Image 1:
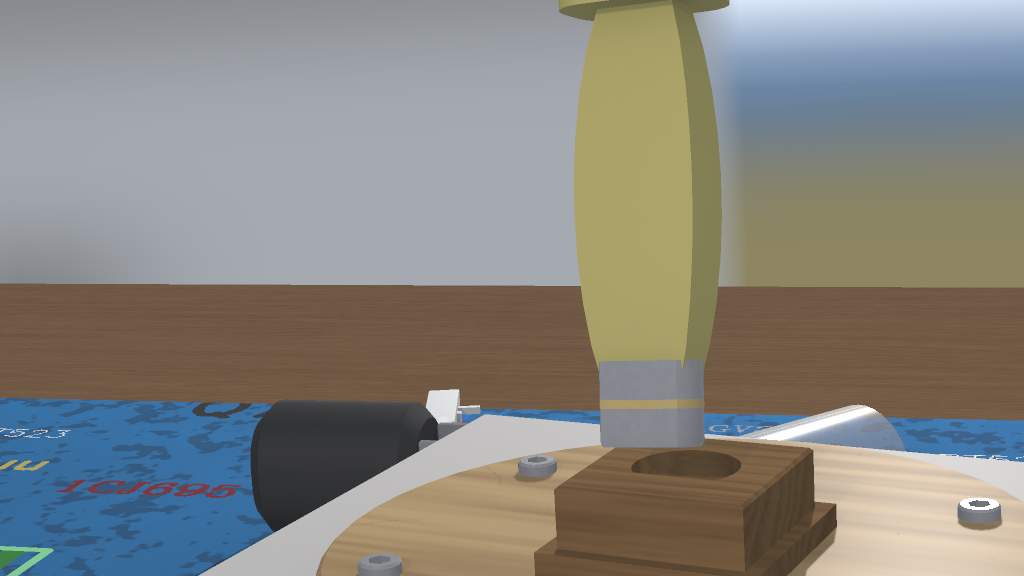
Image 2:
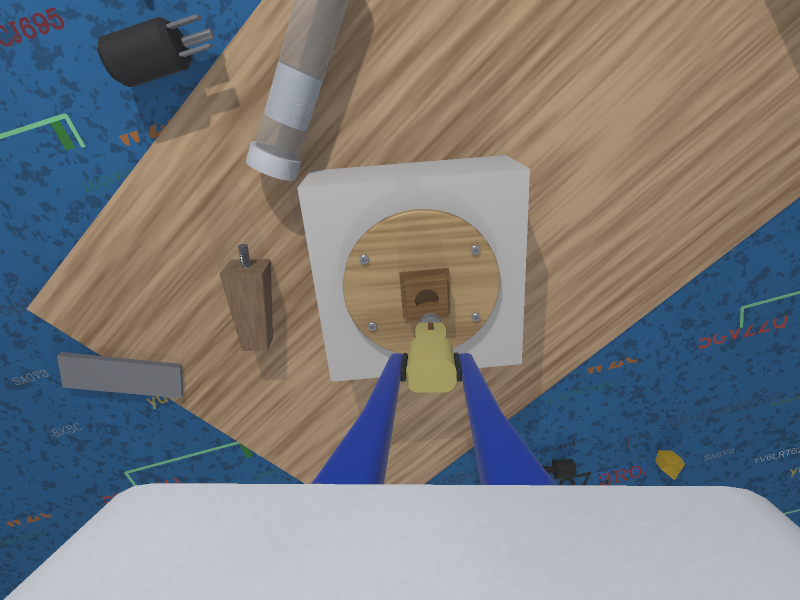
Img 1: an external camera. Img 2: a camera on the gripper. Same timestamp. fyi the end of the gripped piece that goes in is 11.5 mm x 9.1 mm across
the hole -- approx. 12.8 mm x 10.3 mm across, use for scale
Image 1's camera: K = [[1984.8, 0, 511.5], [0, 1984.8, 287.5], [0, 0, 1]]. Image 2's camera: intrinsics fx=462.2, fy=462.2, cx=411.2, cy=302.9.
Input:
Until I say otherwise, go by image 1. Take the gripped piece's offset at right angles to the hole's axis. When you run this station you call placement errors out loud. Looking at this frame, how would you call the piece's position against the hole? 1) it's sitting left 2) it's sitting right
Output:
1
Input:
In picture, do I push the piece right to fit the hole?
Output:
Yes
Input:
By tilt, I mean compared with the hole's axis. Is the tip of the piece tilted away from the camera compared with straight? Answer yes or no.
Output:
no
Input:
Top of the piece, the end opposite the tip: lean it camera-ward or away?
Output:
Camera-ward
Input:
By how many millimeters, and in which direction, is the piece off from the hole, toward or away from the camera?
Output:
10.4 mm toward the camera
